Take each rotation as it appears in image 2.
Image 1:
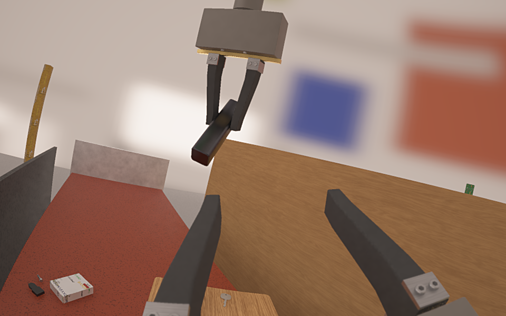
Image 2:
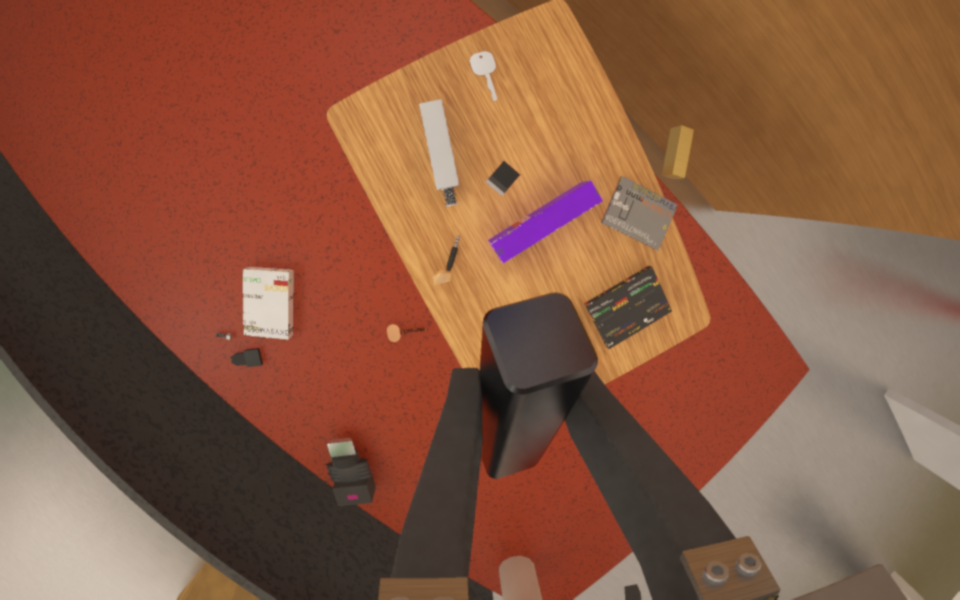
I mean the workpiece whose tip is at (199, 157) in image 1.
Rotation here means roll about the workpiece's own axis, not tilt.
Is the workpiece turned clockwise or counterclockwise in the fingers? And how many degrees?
15° counterclockwise
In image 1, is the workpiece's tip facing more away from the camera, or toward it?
Toward
